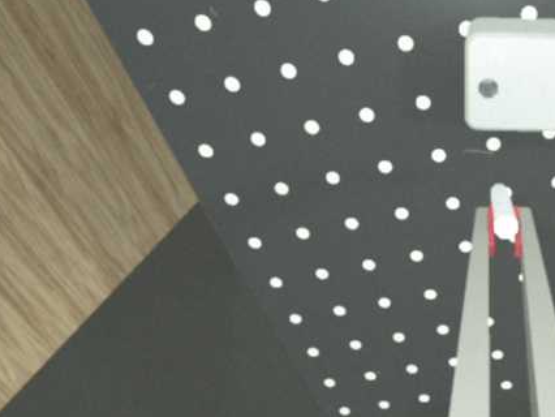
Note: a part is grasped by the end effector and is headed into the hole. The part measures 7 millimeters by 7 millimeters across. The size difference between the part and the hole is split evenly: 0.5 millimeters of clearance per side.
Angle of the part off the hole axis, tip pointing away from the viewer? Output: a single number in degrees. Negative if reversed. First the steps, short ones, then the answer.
If it were straight, the part would be seen about 28° from end-on
It's seen about 10° from end-on
Its tail end leans 28 - 10 = 18° toward the viewer, so its tip points away from the viewer
Final answer: 18

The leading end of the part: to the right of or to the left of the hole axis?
right

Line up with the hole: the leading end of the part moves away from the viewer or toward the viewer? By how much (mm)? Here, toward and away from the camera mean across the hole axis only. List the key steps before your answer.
Tip at [499, 192], hole at [488, 88]
Gap along the axis ≈ 8.5 mm
Pushed straight in, it lands at [498, 183]
Its miss has a component of 95.2 px away from the viewer
Scale that way ≈ 2.22 px/mm
Offset = 95.2 / 2.22 = 42.9 mm
Final answer: toward, 42.9 mm

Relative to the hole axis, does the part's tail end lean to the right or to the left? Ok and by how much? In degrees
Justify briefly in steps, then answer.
Tip at [499, 192]
50 mm back along its center line: [504, 218]
If it were straight, that would be at [502, 260]
The difference has a component of 3.2 px to the right
At about 2.92 px/mm, that's 3.2 / 2.92 = 1.1 mm
Its tail end leans asin(1.1 / 50) = 1° that way, so its tip points to the left
Final answer: right, 1 degree
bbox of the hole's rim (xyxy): [478, 78, 498, 98]
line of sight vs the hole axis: 17 degrees
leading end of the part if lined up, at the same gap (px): [488, 95]
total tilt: 18 degrees
